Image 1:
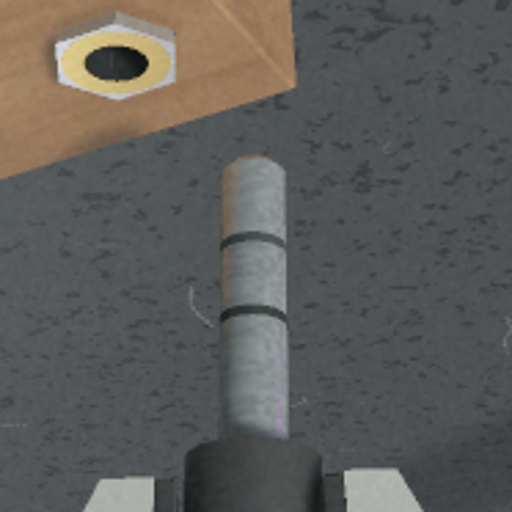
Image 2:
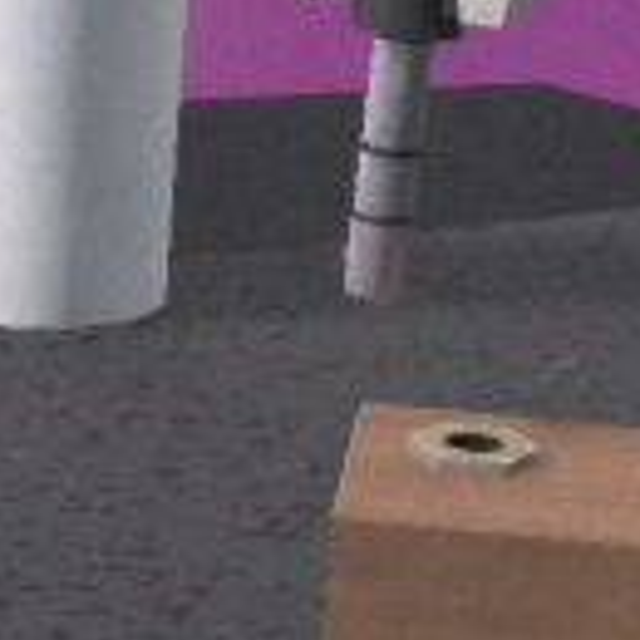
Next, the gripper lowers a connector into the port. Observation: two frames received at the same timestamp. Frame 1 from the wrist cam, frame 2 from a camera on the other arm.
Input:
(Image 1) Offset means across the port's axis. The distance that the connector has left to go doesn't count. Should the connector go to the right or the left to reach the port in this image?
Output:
The left

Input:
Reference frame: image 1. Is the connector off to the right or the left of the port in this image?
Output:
The right

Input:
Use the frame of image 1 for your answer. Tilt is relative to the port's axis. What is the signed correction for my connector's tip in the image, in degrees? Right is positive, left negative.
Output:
-2.6°

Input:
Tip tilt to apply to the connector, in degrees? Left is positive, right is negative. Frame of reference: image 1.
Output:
+2.6°

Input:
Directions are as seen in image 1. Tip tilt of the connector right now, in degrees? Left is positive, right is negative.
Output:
-2.6°

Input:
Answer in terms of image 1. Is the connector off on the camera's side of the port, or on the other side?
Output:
the camera's side

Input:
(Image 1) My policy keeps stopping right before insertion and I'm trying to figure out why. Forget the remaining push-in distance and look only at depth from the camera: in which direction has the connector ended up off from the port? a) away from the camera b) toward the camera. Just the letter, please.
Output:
b

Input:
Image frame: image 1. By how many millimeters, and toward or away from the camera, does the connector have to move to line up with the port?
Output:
0.9 mm away from the camera.
